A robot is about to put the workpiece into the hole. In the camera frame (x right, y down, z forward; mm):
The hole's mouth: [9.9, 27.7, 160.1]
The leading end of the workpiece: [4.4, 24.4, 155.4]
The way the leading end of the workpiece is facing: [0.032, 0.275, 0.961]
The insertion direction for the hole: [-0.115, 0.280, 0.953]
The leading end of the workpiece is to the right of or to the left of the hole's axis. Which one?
Left

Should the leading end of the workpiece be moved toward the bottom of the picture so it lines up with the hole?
Yes

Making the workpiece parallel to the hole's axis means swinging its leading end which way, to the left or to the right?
Left
